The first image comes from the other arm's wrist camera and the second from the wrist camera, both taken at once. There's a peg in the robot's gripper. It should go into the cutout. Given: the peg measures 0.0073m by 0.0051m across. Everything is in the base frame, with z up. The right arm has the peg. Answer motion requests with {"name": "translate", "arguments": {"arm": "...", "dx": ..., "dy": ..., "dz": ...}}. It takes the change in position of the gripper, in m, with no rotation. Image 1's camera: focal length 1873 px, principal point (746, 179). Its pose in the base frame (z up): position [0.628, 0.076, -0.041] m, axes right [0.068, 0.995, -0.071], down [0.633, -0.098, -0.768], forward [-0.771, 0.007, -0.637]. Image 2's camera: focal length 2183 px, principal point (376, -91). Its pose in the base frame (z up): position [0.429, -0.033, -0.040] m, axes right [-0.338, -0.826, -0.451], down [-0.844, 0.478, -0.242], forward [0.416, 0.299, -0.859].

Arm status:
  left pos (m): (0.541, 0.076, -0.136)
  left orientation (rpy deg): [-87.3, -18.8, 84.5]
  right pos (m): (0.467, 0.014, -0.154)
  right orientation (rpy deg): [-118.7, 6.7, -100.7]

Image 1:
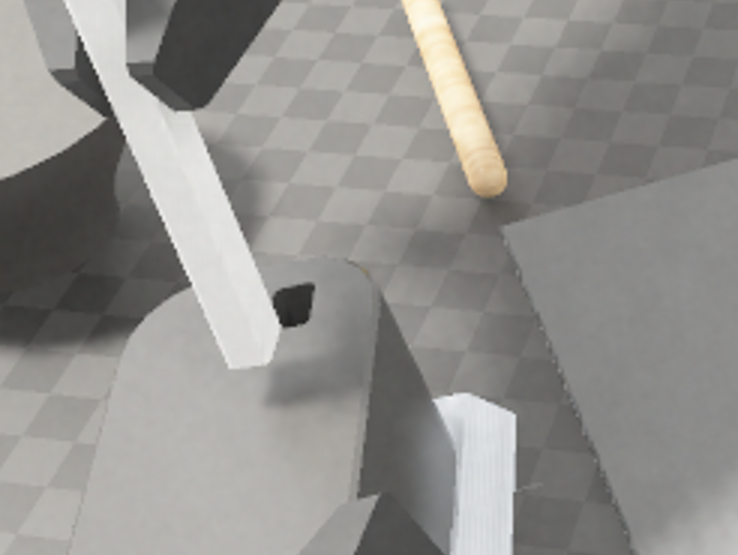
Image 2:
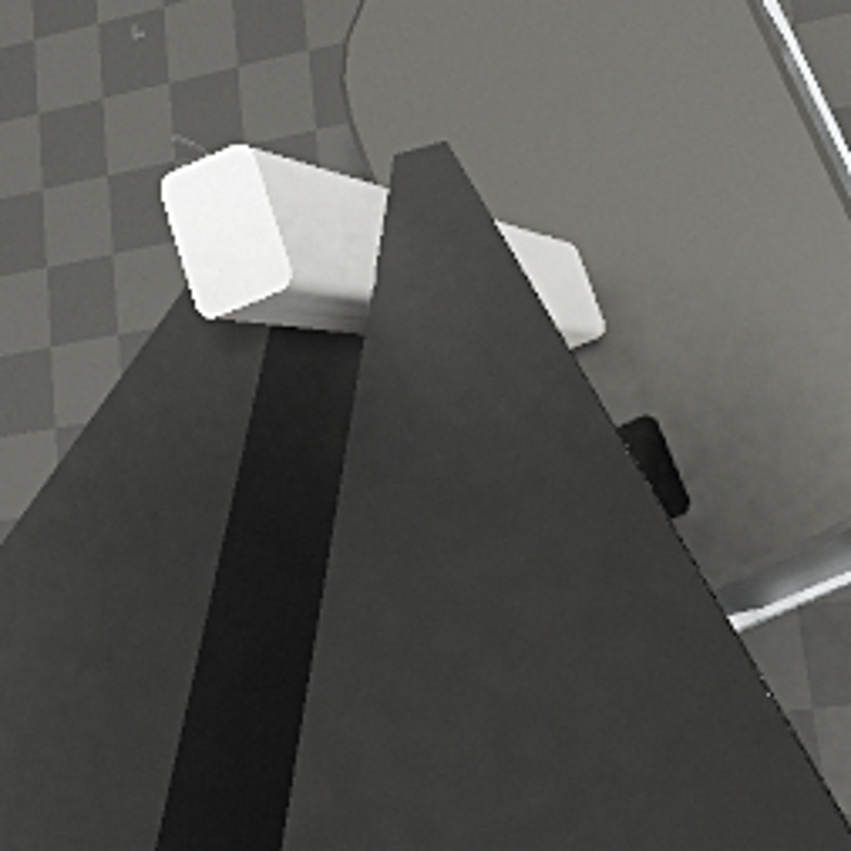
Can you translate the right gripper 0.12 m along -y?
{"name": "translate", "arguments": {"arm": "right", "dx": 0.000, "dy": -0.120, "dz": 0.000}}
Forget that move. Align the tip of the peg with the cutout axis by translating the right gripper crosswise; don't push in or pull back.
{"name": "translate", "arguments": {"arm": "right", "dx": -0.013, "dy": 0.000, "dz": 0.000}}
